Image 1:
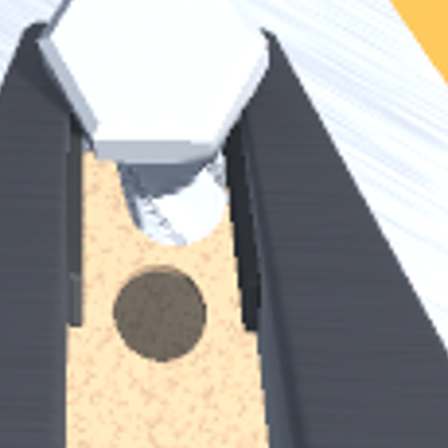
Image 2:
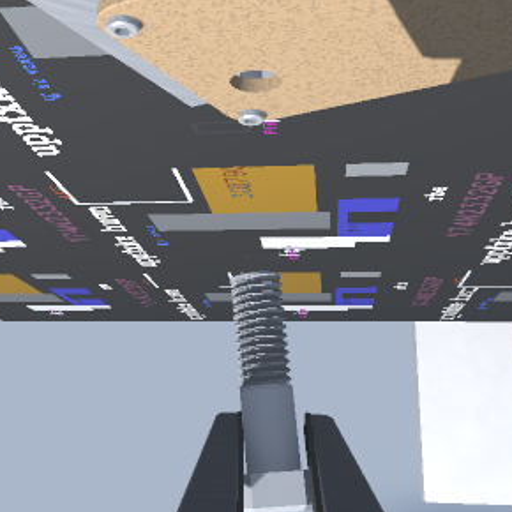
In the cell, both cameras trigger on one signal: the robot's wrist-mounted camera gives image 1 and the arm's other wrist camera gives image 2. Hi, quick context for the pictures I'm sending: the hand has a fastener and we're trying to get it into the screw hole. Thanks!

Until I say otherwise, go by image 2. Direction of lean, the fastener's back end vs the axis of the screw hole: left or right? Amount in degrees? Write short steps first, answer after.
Tip at (255,276)
30 mm back along its center line: (271,440)
If it were straight, that would be at (254,440)
The difference has a component of 16.1 px right
At about 5.59 px/mm, that's 16.1 / 5.59 = 2.9 mm
Its back end leans asin(2.9 / 30) = 6° that way, so its tip points left
Answer: 6° right
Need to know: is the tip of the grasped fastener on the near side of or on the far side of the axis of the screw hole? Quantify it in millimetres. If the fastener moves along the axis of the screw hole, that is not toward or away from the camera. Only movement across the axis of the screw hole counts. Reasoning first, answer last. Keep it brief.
Image 2: tip at (255,276), screw hole at (255,81)
Image 1: tip at (176,194), screw hole at (159,312)
Let g be the gap along the axis, d the offset away from image 2's camera, and s the offset to the right in image 2
s ≈ 0.1 mm
In image 2 it looks 36.8 mm out along the axis: 0.91 g + 0.42 d = 36.8
In image 1 it looks 10.7 mm out along the axis: 0.23 g + 0.95 d - 0.2 s = 10.7
Solving: g = 39.7 mm, d = 1.7 mm
Answer: 1.7 mm to the far side
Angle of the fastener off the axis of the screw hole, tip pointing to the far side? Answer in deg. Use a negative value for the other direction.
0
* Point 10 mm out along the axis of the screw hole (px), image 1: (163,289)
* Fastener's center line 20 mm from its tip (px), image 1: (165,127)
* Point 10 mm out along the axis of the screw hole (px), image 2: (255,127)
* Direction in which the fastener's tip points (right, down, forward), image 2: [-0.07, -0.95, 0.31]
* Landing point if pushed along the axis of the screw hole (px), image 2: (256,84)
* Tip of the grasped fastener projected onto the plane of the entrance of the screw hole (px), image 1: (158,299)
